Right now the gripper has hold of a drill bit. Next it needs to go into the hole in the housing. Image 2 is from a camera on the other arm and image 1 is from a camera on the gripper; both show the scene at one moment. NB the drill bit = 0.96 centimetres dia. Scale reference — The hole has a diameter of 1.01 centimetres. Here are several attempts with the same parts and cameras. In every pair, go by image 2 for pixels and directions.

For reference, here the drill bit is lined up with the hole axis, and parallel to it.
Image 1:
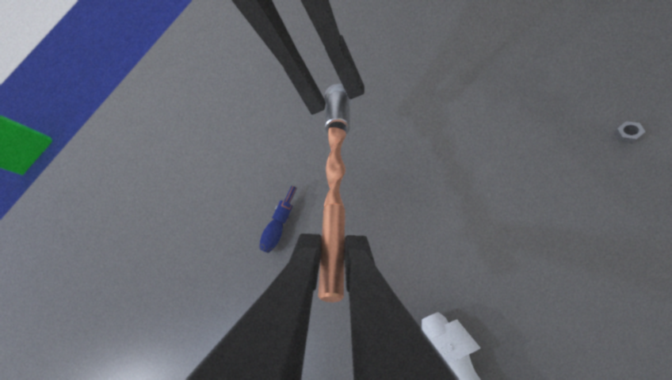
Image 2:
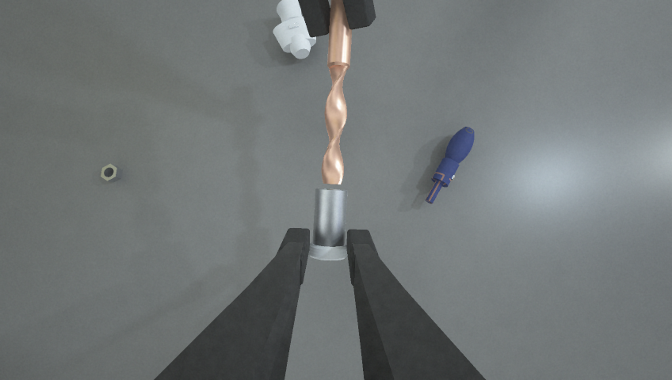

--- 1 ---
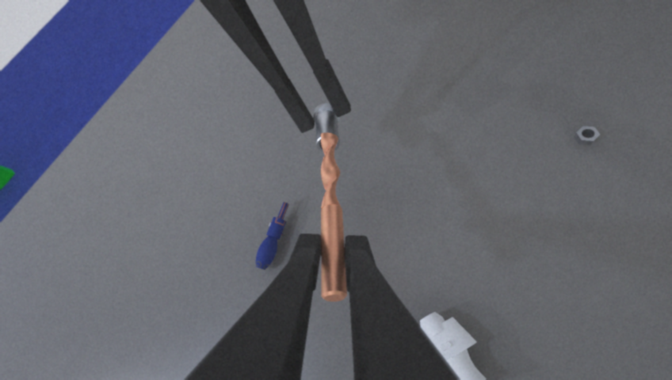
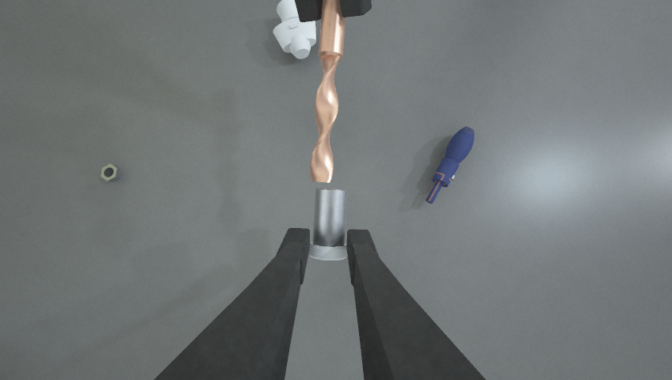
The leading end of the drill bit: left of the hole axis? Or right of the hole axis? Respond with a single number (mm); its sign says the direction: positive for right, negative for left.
-5
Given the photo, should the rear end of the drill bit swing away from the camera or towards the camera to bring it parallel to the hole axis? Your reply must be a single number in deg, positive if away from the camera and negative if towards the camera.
0.7
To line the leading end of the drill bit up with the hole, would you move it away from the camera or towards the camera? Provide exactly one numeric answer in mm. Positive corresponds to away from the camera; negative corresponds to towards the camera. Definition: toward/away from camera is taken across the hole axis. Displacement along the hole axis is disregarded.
7

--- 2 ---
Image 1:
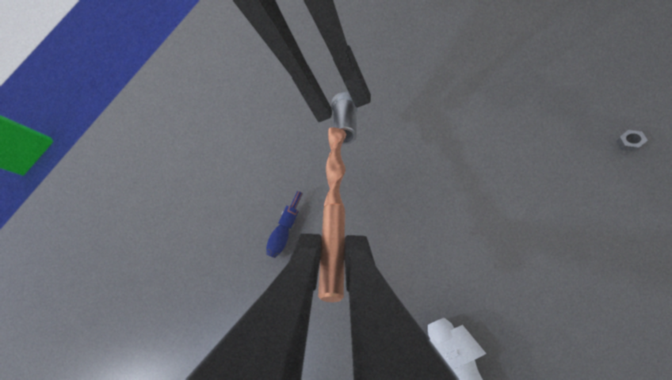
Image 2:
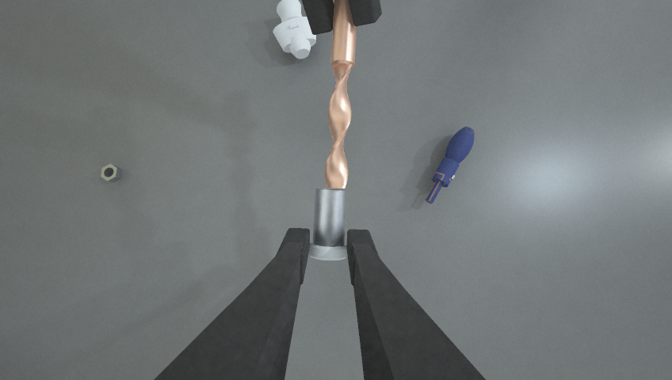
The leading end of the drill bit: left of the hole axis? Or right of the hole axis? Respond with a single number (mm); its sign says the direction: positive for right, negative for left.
2
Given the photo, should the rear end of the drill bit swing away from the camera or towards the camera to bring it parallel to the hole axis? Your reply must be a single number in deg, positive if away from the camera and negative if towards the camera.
0.0
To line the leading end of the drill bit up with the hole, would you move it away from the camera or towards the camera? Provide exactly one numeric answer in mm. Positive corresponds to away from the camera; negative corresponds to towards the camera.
6

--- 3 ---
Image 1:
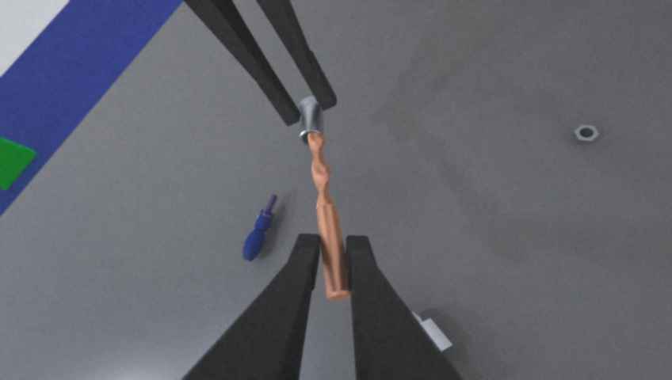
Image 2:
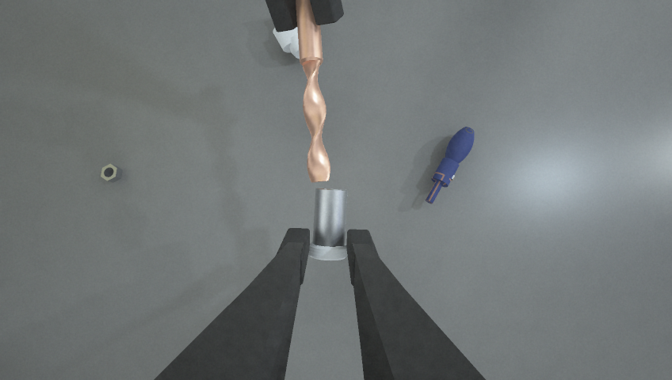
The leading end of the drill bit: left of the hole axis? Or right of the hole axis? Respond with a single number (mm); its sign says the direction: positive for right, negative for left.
-5
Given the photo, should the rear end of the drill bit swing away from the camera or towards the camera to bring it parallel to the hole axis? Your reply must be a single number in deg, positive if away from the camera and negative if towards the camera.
-1.5
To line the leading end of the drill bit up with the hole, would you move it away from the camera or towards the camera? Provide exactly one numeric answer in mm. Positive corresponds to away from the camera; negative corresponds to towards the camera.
3

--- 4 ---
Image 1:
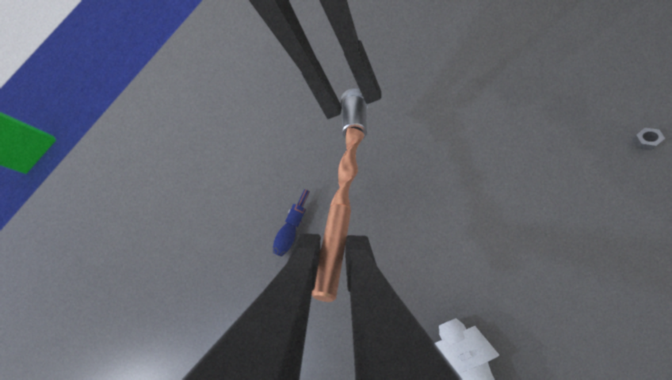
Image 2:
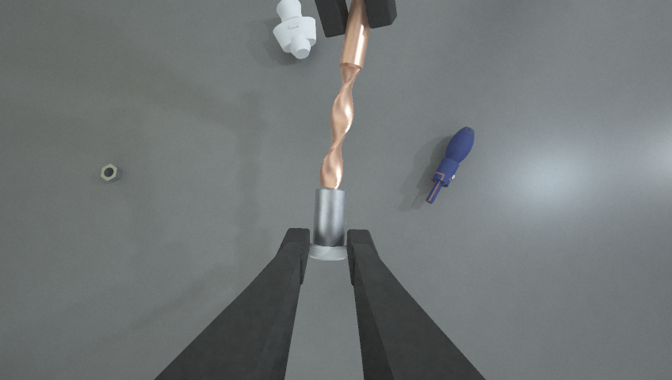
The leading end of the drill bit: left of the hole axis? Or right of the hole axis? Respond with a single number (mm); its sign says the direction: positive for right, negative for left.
-1
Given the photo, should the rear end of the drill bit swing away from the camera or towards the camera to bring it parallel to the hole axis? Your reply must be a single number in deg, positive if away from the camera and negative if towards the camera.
3.4
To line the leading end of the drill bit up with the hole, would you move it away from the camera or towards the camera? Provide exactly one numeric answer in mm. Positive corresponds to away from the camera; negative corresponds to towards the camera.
1
